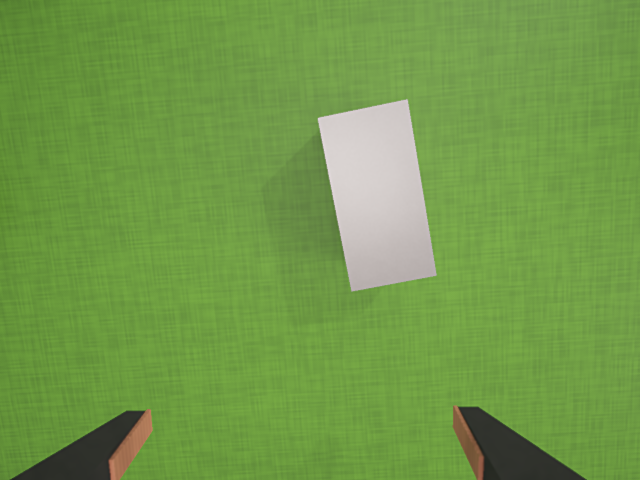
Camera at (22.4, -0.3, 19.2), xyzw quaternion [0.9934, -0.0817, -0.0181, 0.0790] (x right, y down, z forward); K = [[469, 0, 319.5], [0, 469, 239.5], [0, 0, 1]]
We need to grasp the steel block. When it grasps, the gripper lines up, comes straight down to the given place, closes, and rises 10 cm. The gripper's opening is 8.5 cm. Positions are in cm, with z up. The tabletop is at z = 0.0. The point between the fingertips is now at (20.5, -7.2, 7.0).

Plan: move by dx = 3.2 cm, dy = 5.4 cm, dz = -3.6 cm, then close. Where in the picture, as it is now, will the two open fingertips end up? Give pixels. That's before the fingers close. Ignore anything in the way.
(248, 203) and (501, 197)

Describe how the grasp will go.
It's held firmly, and lifts cleanly.
